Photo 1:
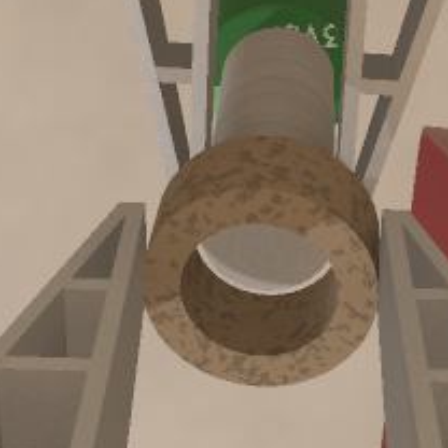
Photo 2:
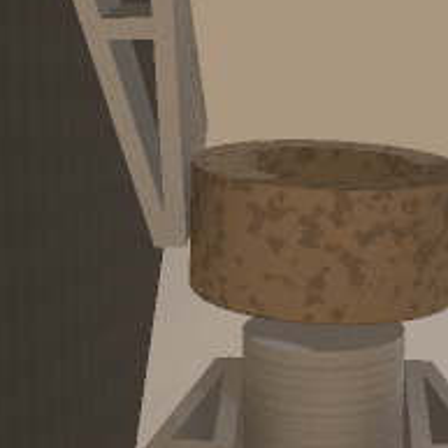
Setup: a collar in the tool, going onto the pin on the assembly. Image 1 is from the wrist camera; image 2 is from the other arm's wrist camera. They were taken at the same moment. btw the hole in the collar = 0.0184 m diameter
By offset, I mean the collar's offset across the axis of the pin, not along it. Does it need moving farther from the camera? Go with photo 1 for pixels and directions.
Yes.
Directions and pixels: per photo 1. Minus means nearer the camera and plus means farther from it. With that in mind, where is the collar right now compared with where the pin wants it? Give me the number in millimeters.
-3.5 mm
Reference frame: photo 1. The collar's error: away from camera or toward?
Toward the camera.
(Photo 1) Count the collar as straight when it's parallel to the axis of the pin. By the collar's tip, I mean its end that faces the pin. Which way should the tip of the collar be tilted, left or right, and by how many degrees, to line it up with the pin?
Left, 2 degrees
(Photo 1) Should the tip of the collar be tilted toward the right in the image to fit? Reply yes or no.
no
